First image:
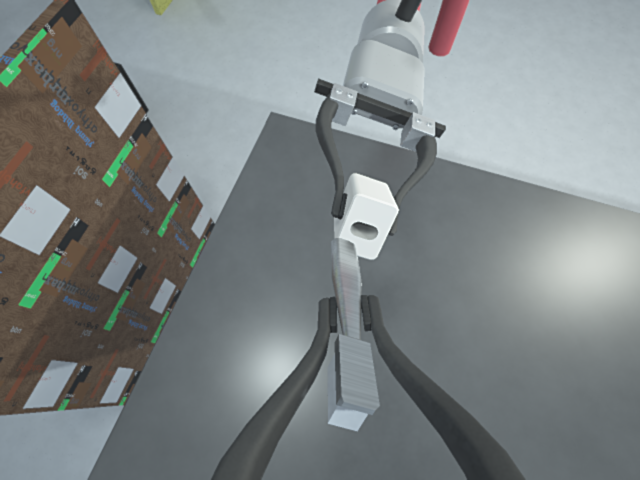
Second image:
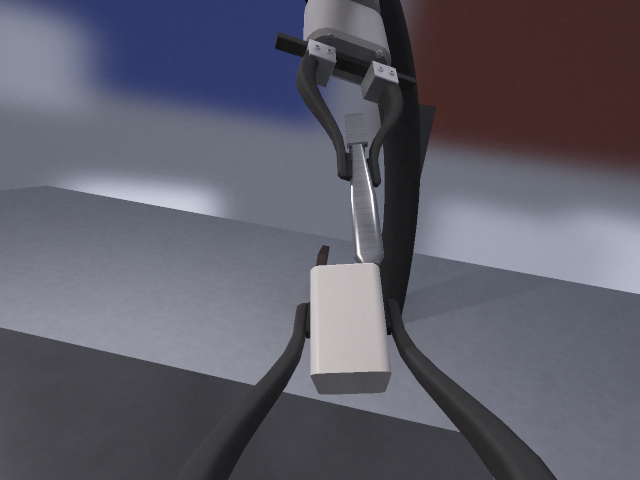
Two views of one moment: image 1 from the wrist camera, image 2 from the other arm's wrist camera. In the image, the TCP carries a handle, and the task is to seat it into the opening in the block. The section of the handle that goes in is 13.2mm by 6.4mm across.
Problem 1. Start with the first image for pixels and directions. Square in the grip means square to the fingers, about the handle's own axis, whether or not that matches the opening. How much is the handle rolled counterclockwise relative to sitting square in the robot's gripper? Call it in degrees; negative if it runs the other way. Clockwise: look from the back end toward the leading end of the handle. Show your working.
Across its leading end, its midline runs from [336, 239] to [350, 244]
Square in the fingers, that would run from [335, 242] to [350, 241]
So it's rolled about 25° clockwise
Final answer: -25
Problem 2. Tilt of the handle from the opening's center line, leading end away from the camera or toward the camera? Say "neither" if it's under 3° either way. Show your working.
Leading end at [343, 242]
50 mm back along its center line: [348, 299]
If it were straight, that would be at [347, 300]
The difference has a component of 0.8 px toward the camera
At about 2.11 px/mm, that's 0.8 / 2.11 = 0.4 mm
Its back end leans asin(0.4 / 50) = 0° that way
Final answer: neither
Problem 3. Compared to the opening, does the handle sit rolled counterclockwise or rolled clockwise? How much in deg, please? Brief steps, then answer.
Across its leading end, its midline runs from [336, 239] to [350, 244]
Matched to the opening, that would run from [336, 240] to [350, 244]
So it's rolled about 1° clockwise
Final answer: Clockwise, 1°
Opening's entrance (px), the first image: [364, 231]
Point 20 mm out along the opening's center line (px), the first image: [367, 248]
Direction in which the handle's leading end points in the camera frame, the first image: [0.02, -0.44, 0.90]
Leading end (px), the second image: [369, 265]
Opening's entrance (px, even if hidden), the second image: [346, 286]
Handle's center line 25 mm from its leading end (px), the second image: [364, 218]
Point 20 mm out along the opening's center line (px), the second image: [343, 244]
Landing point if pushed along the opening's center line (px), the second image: [372, 289]
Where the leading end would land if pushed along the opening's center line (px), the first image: [342, 232]
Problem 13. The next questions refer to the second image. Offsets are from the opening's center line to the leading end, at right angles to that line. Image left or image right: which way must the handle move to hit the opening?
Image left
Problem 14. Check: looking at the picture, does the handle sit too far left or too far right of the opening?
Too far right
